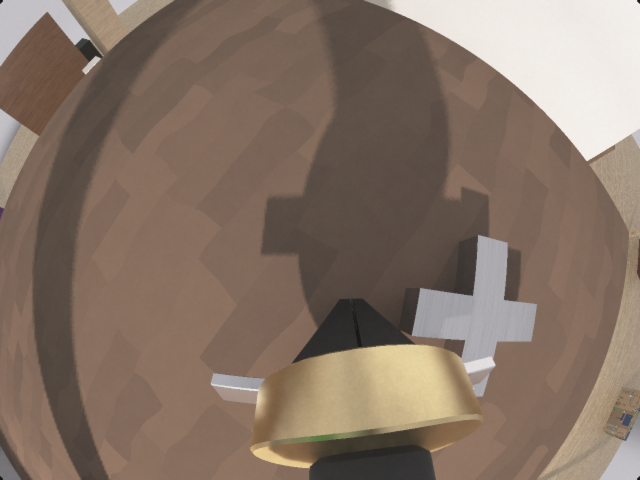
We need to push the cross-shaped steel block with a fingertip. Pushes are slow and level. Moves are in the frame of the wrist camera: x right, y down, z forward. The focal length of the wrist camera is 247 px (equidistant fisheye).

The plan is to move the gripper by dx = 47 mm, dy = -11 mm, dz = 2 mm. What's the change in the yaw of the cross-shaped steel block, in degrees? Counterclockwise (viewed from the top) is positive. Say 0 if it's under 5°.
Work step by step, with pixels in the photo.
The push goes from [350, 301] to [430, 278].
In the photo, it goes mostly right.
The center of mass is at [475, 317].
The push's line passes above the center of mass.
Pushing right, above the center of mass, turns it clockwise.
Answer: -9
